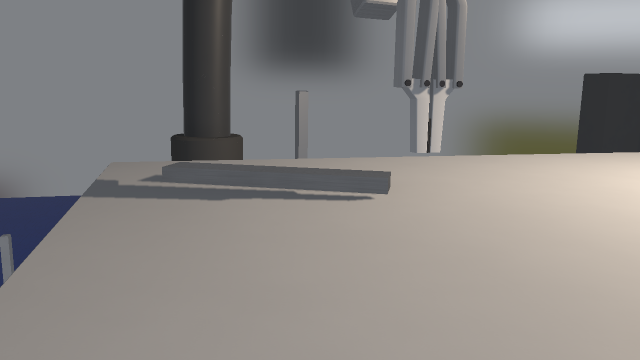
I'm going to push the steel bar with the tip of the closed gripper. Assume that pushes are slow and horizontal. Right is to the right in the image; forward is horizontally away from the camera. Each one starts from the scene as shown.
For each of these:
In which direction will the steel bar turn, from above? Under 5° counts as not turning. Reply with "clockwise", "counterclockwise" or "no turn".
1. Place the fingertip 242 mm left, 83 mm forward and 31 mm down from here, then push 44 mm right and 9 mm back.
no turn
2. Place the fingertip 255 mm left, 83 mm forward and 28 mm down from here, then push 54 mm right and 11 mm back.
no turn
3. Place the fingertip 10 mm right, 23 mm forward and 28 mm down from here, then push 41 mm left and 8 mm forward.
no turn
